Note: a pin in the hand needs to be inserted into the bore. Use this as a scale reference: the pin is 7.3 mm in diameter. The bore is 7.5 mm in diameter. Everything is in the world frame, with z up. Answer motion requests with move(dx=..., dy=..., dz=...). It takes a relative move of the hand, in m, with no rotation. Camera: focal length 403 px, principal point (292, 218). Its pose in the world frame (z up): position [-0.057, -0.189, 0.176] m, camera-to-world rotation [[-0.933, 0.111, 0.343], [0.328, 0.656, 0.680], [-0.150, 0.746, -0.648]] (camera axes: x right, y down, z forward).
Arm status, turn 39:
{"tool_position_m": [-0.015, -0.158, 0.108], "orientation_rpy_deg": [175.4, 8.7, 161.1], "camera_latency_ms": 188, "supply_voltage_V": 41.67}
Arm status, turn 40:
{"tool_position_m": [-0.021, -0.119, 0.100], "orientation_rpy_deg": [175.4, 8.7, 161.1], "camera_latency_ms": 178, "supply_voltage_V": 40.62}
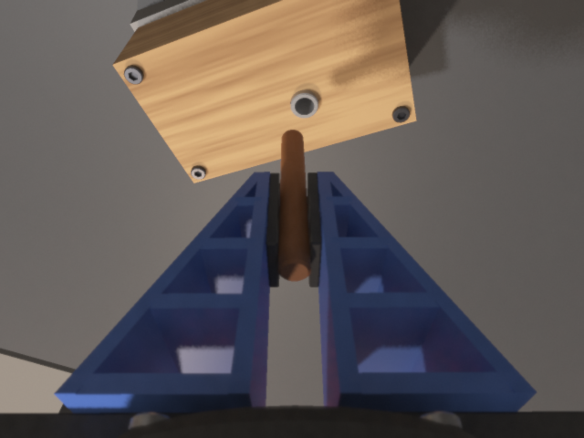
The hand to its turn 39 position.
move(dx=0.006, dy=-0.039, dz=0.008)
